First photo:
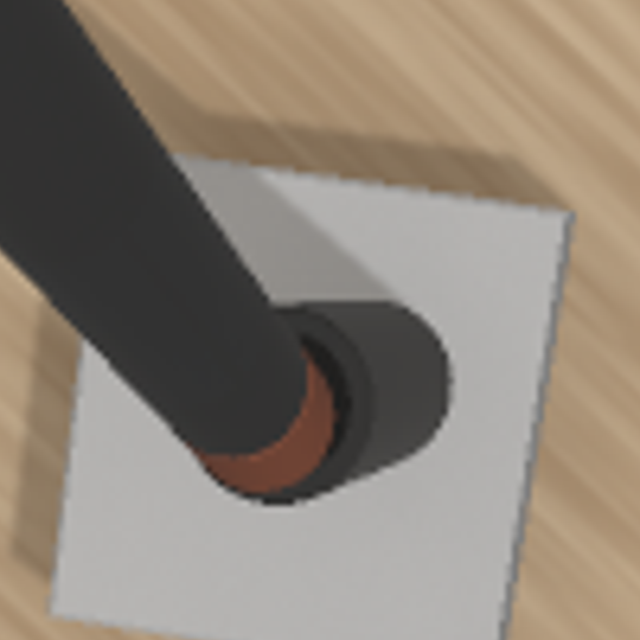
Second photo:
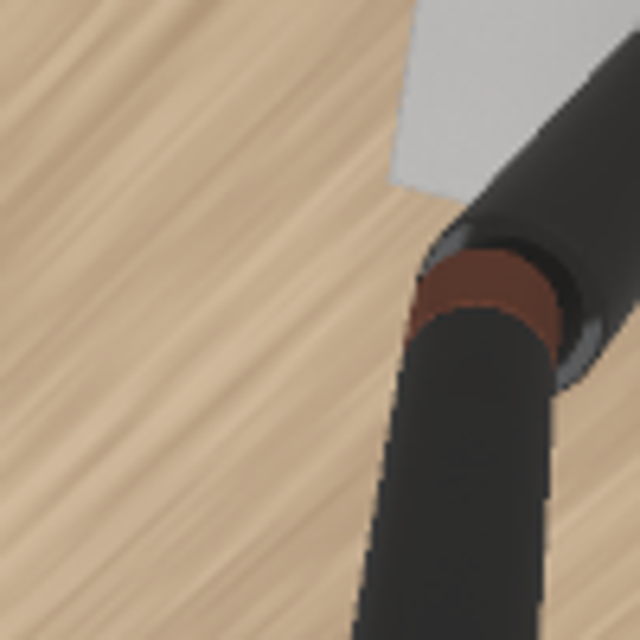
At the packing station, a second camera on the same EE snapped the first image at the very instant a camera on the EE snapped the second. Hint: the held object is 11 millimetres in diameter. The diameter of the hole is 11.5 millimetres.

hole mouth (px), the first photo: (276, 405)
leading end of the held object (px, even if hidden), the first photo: (264, 421)
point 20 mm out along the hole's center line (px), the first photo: (229, 415)
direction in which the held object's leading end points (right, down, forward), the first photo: [0.18, 0.00, 0.98]
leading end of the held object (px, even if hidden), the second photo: (485, 314)
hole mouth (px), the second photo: (509, 309)
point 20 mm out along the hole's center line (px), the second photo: (426, 409)
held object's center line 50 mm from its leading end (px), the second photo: (449, 610)
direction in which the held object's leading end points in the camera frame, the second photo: [0.00, -0.42, 0.91]
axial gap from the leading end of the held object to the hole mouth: 2.7 mm
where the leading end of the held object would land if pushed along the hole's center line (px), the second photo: (495, 301)
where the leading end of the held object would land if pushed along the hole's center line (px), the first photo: (270, 420)
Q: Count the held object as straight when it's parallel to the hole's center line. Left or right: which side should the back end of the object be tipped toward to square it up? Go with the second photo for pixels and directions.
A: Left
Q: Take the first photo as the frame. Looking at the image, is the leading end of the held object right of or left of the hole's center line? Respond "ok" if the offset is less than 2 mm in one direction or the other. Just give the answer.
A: ok
